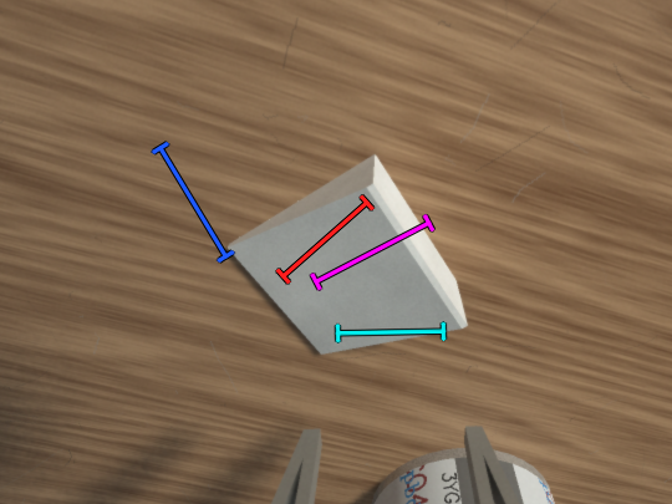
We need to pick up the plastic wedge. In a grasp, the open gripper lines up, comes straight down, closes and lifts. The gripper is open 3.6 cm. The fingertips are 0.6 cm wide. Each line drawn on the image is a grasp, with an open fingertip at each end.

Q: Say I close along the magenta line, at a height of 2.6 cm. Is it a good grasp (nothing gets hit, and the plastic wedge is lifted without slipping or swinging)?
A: No
